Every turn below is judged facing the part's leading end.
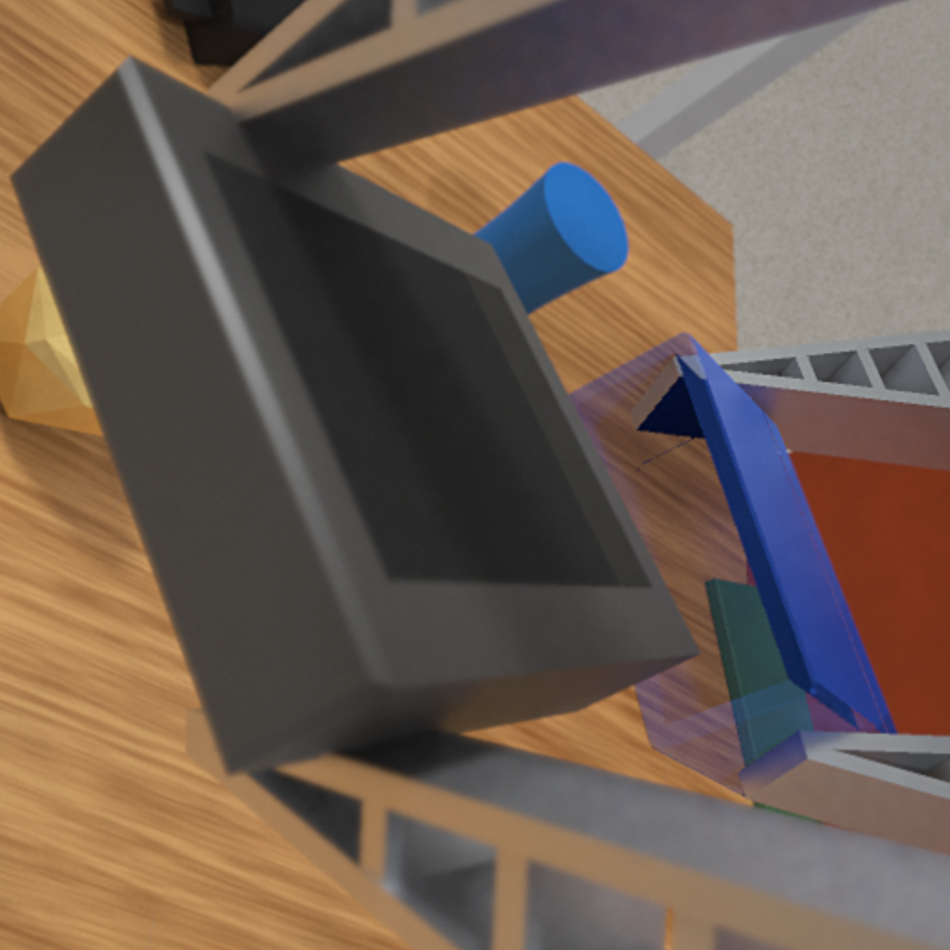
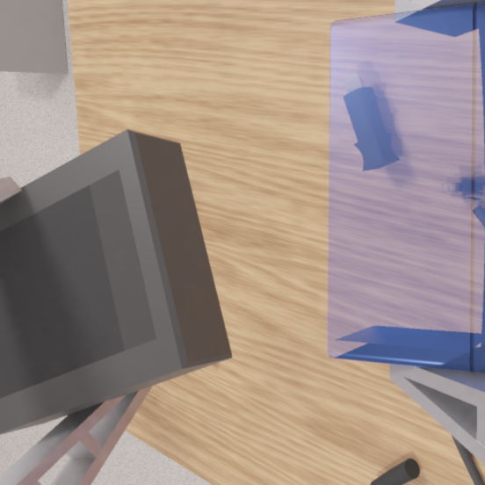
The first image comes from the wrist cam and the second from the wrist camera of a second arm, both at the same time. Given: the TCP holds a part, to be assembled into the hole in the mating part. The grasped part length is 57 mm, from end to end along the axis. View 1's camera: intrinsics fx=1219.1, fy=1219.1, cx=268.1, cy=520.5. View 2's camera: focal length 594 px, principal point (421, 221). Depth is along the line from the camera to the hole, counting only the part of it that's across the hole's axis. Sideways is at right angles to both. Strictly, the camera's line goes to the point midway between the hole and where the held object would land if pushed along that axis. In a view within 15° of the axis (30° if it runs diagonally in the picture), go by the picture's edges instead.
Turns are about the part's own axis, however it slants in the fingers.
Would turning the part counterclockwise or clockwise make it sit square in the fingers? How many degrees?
31° counterclockwise

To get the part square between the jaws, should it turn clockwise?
No
